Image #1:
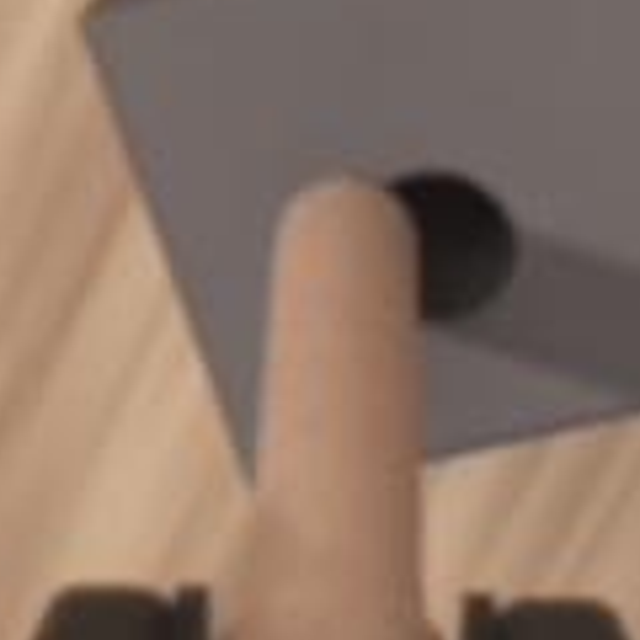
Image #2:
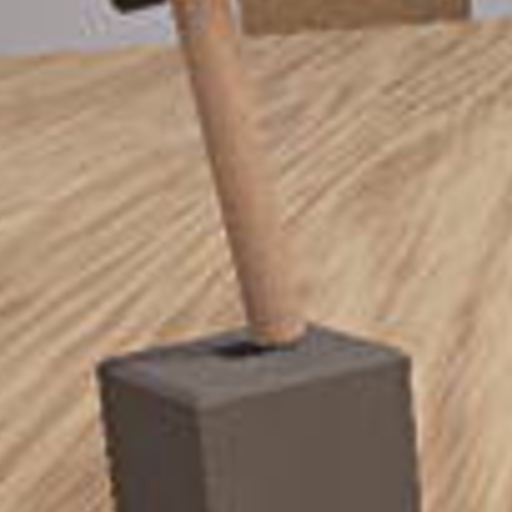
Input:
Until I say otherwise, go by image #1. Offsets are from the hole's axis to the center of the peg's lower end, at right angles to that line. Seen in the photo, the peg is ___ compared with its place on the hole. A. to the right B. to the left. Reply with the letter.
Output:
B

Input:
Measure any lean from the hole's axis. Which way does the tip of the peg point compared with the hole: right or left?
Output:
Left

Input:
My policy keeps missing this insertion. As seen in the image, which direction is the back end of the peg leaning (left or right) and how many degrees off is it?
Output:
Right, 7 degrees

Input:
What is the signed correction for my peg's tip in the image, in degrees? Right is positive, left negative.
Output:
7°
